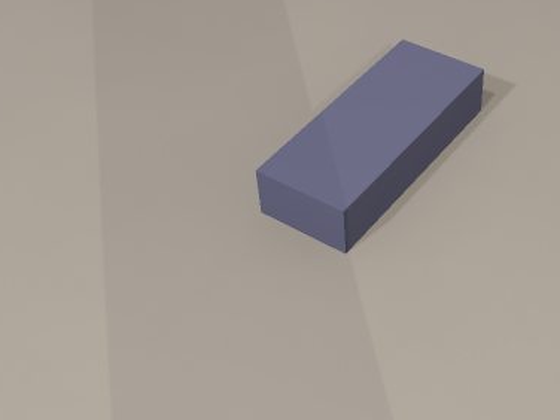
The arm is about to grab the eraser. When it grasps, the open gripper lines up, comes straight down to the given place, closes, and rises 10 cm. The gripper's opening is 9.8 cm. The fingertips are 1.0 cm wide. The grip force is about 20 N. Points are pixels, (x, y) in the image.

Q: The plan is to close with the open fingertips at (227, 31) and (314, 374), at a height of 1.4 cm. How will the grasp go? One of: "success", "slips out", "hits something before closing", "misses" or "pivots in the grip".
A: misses
